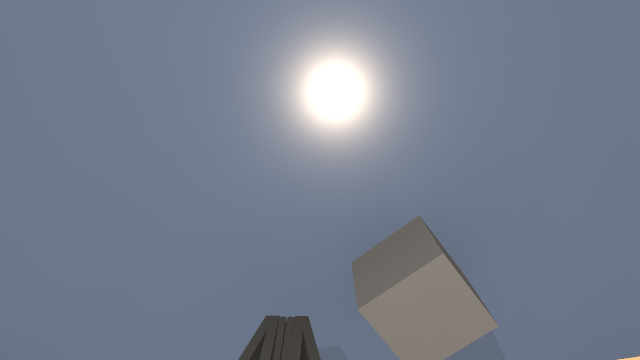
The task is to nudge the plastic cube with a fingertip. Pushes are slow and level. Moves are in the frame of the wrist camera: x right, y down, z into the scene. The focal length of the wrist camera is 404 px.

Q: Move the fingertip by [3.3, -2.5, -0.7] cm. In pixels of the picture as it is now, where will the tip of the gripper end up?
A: [408, 251]

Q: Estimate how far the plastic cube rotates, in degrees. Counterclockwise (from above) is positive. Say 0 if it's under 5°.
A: -63
